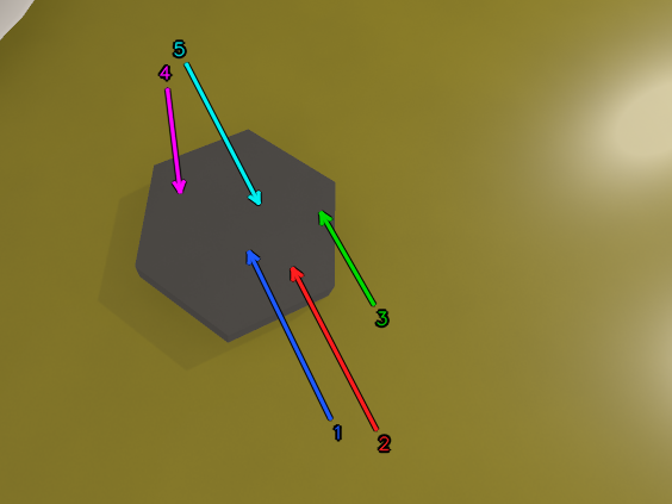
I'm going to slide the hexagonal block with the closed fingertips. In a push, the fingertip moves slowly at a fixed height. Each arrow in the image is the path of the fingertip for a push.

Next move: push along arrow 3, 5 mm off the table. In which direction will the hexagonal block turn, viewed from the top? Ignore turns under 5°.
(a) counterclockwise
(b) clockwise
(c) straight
a
